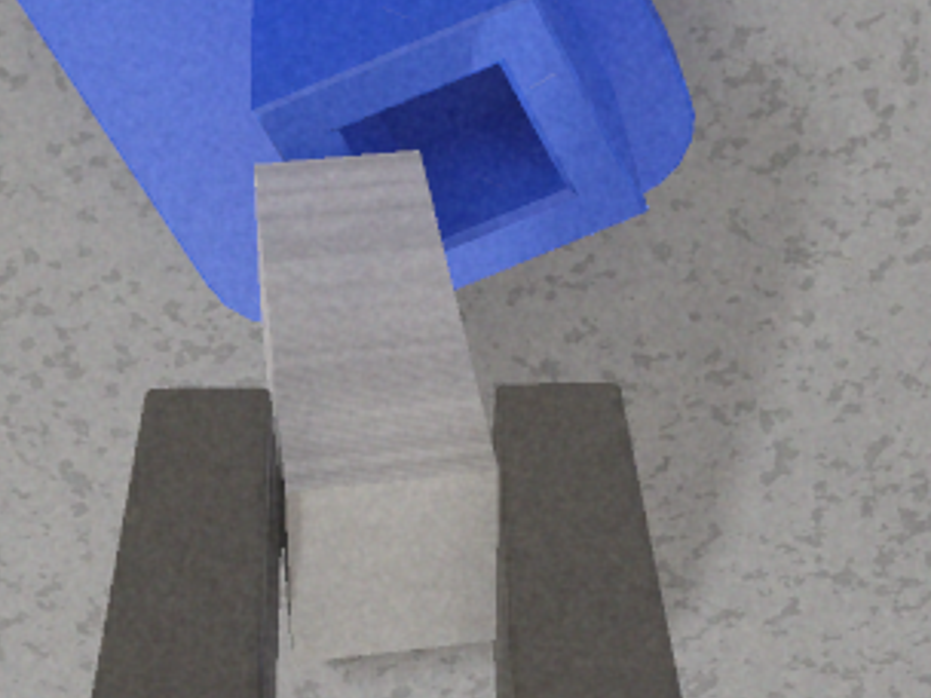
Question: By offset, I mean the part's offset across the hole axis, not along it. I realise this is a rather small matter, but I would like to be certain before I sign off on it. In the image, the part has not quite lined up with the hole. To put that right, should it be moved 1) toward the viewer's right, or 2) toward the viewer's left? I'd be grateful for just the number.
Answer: 1
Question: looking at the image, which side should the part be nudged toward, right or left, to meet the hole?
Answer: right
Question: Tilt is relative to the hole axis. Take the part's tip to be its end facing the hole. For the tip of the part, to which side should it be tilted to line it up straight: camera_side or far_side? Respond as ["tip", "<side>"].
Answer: ["tip", "camera_side"]
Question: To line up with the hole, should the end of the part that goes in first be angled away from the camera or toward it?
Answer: toward
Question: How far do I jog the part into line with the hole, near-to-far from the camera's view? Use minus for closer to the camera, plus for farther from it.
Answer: -4 mm
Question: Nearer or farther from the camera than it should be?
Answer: farther
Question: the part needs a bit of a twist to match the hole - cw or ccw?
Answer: ccw
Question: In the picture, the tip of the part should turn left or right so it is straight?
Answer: right
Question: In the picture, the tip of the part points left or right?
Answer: left
